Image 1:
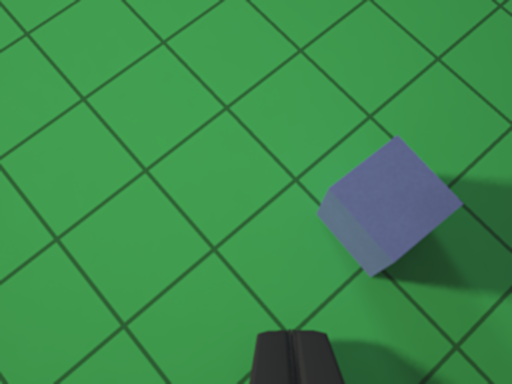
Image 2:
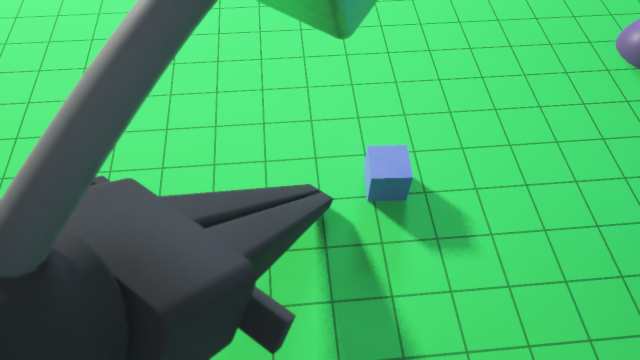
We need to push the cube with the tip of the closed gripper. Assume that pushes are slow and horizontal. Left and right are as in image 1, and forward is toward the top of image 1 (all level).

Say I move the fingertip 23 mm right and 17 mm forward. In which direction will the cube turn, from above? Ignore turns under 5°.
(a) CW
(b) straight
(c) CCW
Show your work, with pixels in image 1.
The push goes from [291, 335] to [381, 264].
In image 1, it goes mostly right.
The center of mass is at [383, 209]. Projected to the push's height, it's at [377, 215].
The push's line passes below the center of mass.
Pushing right, below the center of mass, turns it counterclockwise.
Answer: c

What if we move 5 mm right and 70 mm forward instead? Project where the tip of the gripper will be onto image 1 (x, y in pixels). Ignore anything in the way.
[303, 75]
